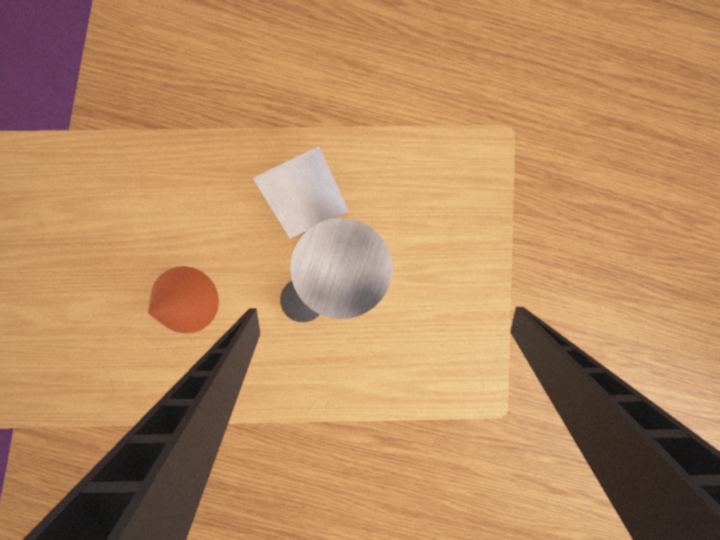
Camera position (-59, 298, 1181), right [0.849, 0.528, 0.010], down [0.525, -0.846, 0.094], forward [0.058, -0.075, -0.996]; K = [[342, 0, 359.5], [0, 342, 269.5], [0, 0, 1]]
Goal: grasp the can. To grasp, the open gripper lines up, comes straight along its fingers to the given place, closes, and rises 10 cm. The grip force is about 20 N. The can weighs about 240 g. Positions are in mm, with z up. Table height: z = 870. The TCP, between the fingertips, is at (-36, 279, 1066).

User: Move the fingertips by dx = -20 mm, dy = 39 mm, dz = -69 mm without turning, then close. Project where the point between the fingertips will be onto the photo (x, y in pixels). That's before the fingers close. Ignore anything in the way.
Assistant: (382, 209)

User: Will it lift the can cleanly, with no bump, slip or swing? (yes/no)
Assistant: no

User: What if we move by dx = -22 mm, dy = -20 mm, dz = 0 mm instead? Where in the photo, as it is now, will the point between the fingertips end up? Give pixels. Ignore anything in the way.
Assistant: (301, 335)

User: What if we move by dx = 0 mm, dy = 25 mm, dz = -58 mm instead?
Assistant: (402, 251)
